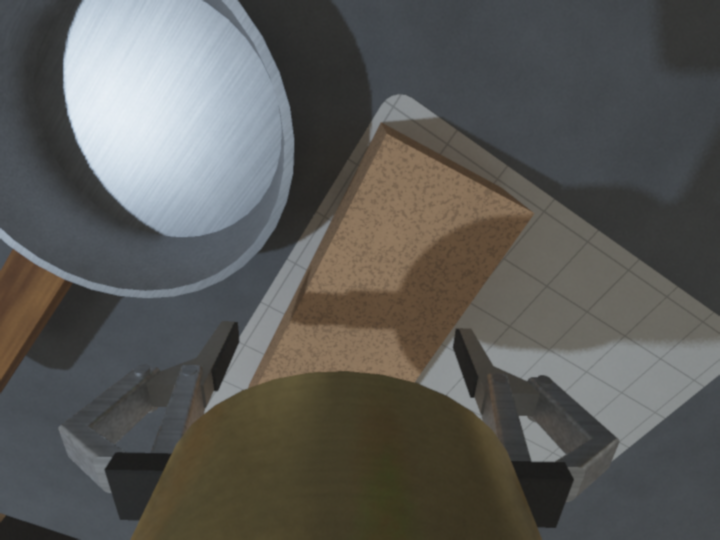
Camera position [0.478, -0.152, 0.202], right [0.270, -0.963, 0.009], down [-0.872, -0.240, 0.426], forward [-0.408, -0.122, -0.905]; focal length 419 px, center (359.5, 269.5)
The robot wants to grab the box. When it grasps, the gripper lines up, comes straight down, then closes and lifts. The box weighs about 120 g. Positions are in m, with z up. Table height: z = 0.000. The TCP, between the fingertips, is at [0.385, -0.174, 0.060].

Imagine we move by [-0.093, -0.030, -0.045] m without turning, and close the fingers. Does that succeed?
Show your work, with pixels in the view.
Open fingertips: [284, 426] and [428, 430]
Their height above the table: 0.015 m
Way in: clear.
The fingers overlap it by 0.027 m from their tips.
They meet a corner or a slope.
That's too steep for friction to hold.
Answer: No.

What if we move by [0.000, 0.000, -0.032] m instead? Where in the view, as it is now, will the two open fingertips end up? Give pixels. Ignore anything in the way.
[255, 294] and [439, 300]

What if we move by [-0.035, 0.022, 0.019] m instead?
[158, 419] and [380, 424]

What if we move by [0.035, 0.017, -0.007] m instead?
[212, 235] and [441, 243]

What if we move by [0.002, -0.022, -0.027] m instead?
[300, 306] and [486, 312]
